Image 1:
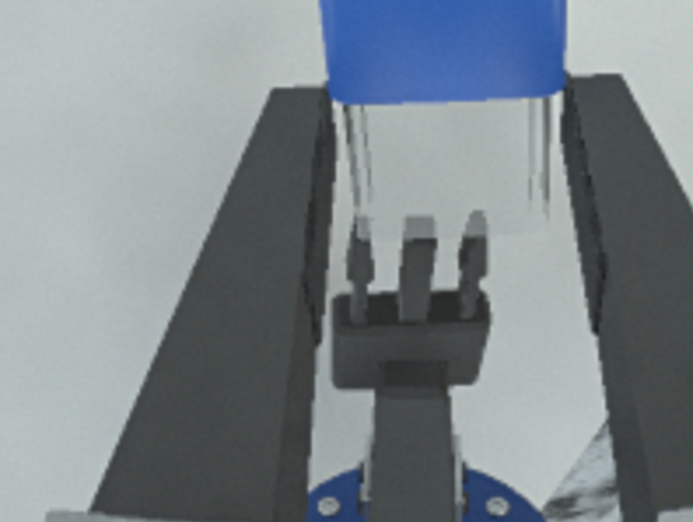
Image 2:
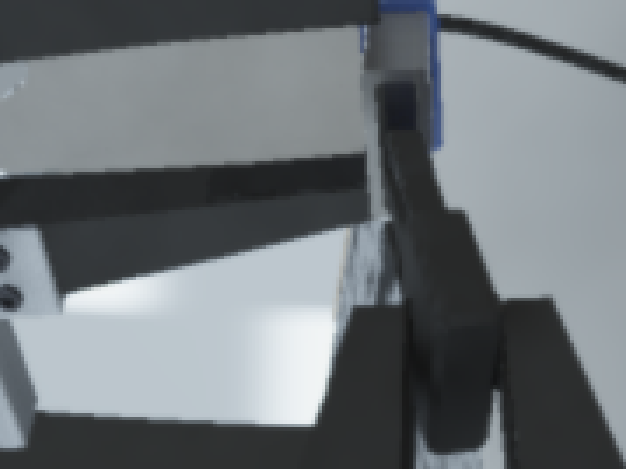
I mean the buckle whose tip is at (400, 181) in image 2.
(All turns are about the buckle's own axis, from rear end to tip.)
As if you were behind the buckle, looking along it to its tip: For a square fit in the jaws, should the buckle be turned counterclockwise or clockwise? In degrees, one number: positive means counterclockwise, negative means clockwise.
6
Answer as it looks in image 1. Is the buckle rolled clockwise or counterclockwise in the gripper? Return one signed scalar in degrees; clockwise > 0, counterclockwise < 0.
-6
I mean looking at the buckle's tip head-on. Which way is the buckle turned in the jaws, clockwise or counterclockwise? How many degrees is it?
Counterclockwise, 6 degrees
